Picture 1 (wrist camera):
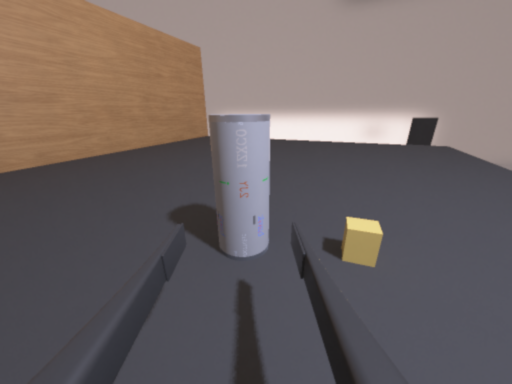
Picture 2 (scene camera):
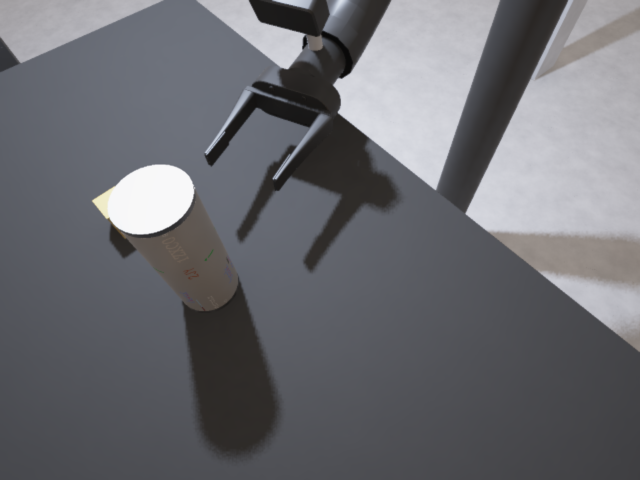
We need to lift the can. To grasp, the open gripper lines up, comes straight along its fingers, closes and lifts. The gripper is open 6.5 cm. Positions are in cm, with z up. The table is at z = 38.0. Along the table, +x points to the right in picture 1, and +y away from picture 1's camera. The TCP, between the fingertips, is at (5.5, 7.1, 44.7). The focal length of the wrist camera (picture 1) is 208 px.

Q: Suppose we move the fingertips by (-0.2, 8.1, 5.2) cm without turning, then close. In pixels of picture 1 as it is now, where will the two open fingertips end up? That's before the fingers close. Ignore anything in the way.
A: (203, 132) and (277, 131)

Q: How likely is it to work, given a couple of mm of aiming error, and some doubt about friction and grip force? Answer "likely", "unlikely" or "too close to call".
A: likely
